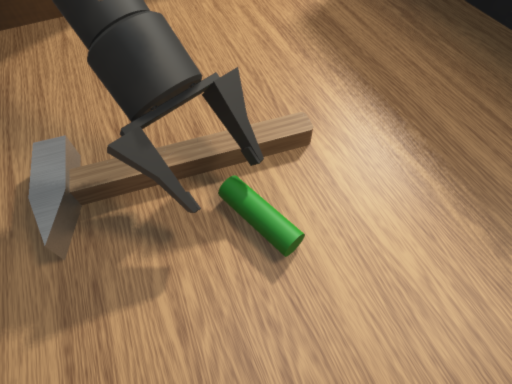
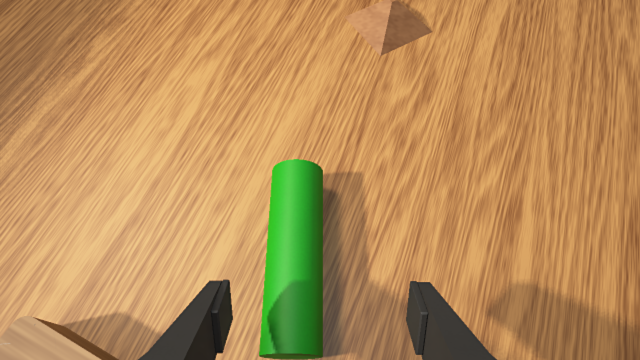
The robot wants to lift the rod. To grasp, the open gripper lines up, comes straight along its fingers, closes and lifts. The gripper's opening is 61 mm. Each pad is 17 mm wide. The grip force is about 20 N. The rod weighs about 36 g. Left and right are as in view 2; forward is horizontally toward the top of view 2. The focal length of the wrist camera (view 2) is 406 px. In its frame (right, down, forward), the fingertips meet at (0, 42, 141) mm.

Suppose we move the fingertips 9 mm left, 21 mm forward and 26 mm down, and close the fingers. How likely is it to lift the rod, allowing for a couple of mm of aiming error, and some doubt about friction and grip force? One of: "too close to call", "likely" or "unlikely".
likely
